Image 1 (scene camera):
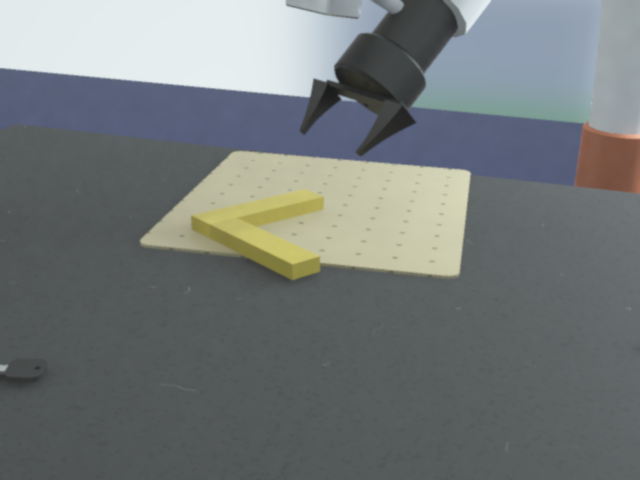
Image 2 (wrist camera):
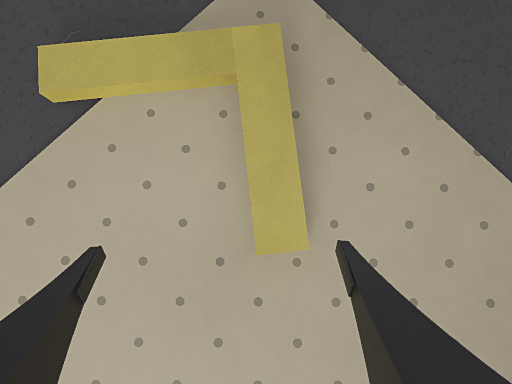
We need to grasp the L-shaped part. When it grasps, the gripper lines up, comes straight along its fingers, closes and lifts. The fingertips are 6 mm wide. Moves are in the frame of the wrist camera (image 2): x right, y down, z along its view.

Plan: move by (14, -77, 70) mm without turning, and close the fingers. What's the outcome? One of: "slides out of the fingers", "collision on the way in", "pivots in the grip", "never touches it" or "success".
success
